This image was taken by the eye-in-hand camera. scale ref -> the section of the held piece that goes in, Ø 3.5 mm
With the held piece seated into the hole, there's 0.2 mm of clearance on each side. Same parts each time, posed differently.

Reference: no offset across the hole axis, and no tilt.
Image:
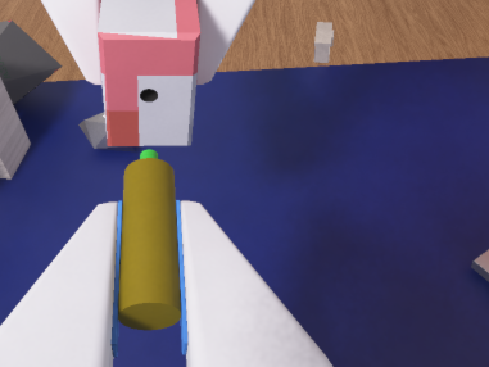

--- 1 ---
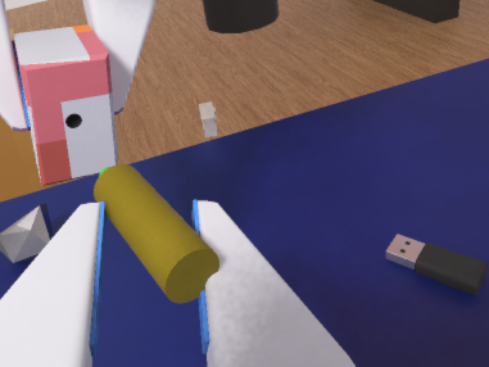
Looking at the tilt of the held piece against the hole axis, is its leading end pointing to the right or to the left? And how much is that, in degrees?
10° left
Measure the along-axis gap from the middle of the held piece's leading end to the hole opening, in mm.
29.2

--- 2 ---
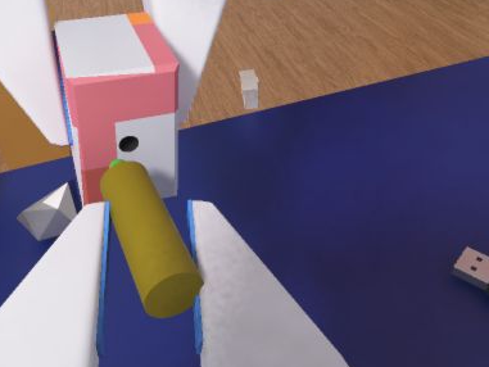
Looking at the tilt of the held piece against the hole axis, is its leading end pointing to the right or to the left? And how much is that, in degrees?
4° left
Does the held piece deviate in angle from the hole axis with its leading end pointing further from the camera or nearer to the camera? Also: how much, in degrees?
0°
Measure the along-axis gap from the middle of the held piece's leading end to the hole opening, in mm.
1.6

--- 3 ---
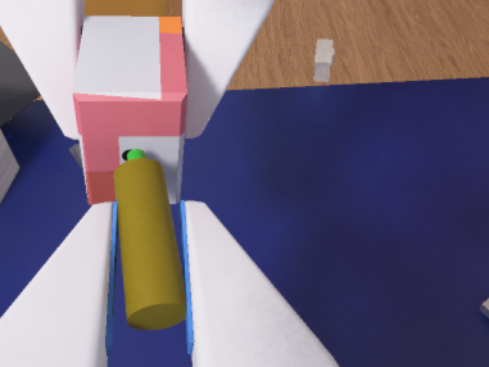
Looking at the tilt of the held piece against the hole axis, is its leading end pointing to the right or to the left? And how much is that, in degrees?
7° left
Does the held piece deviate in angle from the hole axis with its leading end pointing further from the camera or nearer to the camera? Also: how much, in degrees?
1° nearer
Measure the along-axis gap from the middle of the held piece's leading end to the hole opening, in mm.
1.9

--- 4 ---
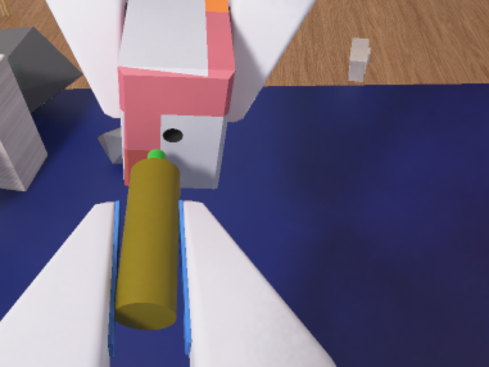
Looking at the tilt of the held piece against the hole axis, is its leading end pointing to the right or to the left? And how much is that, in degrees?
1° right
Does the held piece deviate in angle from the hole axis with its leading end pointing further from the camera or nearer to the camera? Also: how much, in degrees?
0°
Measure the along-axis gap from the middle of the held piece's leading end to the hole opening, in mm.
2.7

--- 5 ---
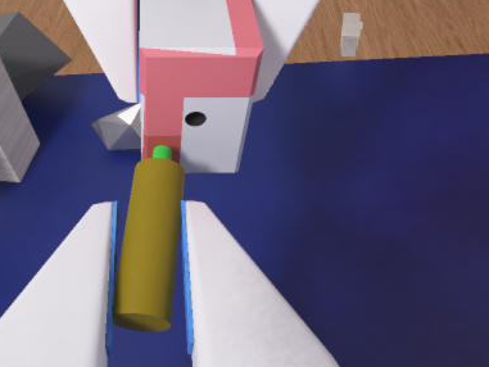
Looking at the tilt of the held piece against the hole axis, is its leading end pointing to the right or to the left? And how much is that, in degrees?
8° right
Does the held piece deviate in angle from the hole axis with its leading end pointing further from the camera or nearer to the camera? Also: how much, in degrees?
5° nearer
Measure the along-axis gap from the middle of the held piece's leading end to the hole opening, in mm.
1.8

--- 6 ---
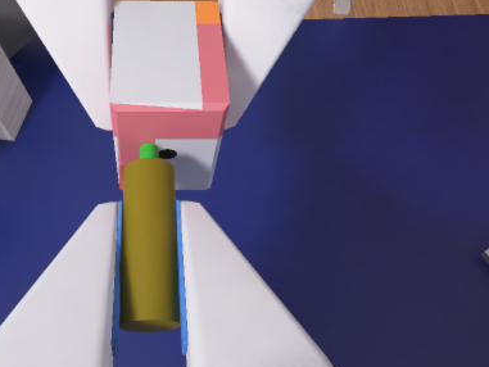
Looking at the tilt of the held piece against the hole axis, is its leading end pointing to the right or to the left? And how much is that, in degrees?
0°
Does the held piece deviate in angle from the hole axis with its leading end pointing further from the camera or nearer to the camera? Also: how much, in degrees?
0°
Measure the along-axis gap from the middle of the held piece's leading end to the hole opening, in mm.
0.1

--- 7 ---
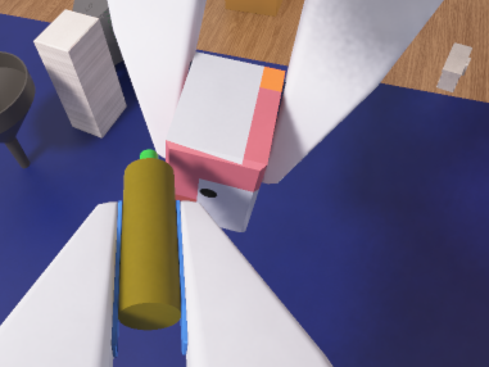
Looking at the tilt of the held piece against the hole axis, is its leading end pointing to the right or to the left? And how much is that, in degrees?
16° left
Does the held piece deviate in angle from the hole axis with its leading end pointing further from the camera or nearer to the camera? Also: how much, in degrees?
13° further
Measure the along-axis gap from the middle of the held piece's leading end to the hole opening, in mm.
3.3
